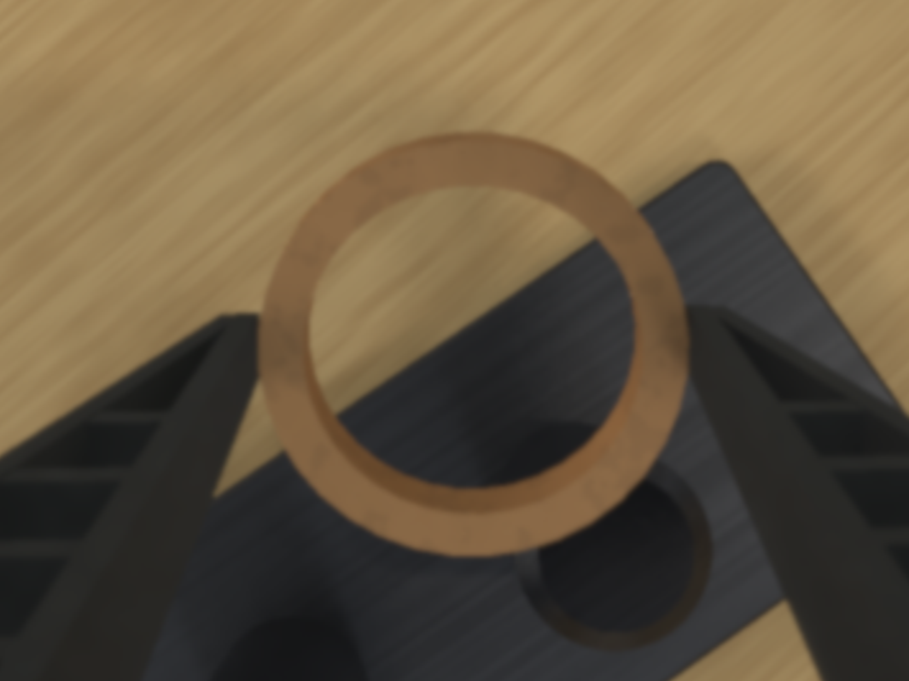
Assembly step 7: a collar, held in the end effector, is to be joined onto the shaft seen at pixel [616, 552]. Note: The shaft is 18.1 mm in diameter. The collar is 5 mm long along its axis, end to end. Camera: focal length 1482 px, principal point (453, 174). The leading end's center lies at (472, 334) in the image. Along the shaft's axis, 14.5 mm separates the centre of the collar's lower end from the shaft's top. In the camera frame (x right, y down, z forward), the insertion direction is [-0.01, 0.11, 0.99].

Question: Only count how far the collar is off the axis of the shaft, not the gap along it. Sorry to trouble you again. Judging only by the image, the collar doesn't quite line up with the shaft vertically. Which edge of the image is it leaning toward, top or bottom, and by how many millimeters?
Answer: Top, 19.3 mm

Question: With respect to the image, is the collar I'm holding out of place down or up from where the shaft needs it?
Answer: up

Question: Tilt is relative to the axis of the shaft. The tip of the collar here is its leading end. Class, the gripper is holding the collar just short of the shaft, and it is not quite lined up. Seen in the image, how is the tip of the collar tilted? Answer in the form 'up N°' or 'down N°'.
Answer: up 16°

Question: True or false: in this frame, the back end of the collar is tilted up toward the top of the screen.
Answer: False

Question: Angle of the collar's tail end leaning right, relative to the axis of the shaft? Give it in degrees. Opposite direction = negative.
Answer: -1

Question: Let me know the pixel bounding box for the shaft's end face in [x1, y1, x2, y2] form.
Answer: [537, 472, 694, 632]

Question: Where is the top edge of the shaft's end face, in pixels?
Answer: (615, 472)

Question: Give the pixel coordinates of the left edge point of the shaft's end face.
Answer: (537, 552)

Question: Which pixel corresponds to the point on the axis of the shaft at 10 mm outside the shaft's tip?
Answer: (630, 570)

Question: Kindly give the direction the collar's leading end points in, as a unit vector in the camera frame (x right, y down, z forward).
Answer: [0.01, -0.17, 0.98]

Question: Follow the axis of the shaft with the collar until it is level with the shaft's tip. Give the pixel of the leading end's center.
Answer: (469, 334)

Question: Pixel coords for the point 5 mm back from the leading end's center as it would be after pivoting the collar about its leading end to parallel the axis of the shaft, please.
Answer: (473, 335)

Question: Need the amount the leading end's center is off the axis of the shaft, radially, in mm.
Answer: 23.4
